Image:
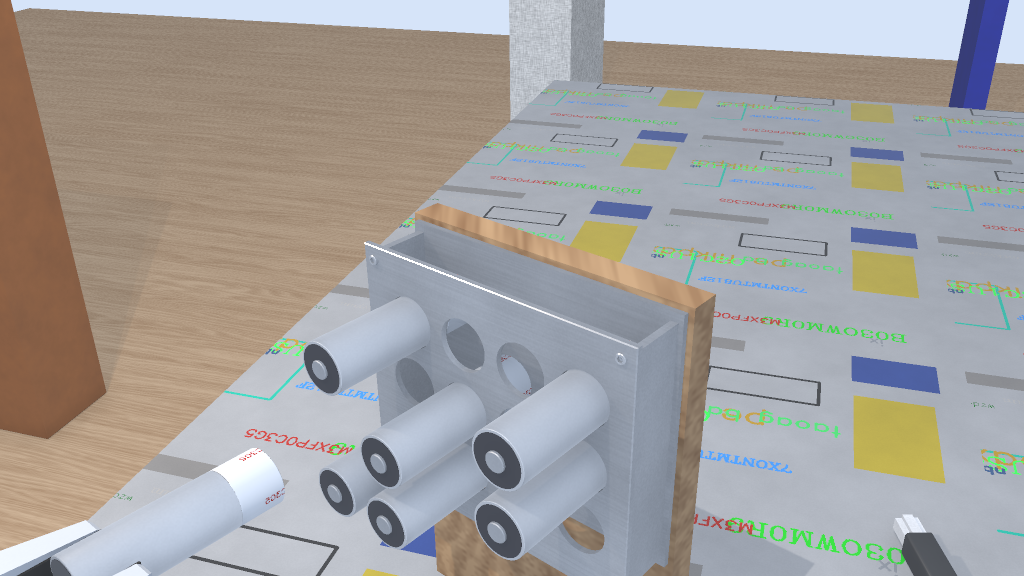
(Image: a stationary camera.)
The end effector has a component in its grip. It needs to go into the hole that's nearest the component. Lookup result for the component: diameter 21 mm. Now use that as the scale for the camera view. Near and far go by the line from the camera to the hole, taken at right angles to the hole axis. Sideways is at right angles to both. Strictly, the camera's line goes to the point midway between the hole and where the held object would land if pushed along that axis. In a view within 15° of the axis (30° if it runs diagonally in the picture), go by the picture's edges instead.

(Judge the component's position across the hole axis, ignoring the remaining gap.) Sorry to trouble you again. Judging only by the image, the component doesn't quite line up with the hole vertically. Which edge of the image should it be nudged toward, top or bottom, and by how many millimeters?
Top, 1.7 mm
